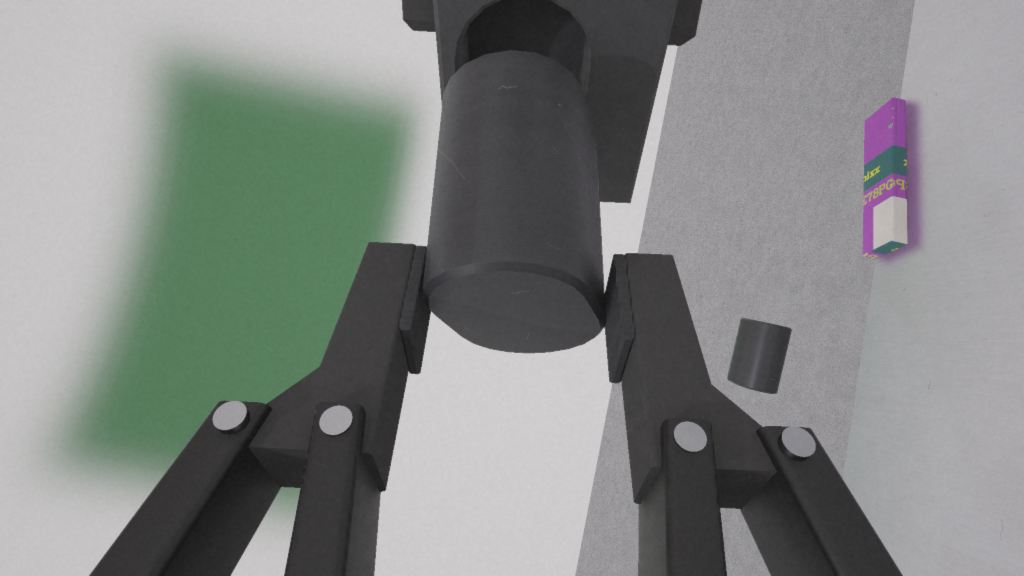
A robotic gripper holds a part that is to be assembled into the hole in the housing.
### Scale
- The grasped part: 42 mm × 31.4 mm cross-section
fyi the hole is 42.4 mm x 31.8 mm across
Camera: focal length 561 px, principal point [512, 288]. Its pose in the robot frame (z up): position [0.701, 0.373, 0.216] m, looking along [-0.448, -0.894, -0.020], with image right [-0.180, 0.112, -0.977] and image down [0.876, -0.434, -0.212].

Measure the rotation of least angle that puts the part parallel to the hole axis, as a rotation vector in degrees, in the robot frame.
[2, -3, 14]

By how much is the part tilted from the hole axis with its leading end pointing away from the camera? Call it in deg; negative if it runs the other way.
-14

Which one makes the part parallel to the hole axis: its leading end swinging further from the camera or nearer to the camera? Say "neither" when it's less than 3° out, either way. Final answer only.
further
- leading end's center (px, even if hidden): [522, 120]

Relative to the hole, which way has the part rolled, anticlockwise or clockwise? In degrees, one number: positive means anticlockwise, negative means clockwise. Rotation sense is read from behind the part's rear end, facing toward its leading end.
22

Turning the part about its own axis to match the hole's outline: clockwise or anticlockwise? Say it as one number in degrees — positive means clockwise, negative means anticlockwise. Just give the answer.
22

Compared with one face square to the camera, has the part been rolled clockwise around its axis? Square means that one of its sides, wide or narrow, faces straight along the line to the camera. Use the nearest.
no
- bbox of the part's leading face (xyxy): [449, 51, 589, 172]

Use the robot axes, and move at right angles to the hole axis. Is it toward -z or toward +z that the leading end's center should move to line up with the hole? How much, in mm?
0 mm
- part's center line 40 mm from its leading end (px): [518, 274]
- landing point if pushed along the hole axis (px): [523, 87]

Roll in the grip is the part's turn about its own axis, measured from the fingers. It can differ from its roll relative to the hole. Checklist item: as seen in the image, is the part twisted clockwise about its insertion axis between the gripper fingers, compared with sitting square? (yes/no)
No

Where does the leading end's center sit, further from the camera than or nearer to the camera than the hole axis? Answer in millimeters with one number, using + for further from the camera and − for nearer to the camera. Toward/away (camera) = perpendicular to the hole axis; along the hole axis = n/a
0
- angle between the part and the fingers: 14°
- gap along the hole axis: 15 mm
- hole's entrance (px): [523, 87]
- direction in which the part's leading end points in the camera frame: [0.02, -0.90, 0.44]

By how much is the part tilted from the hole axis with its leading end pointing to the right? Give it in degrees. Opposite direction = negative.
-1
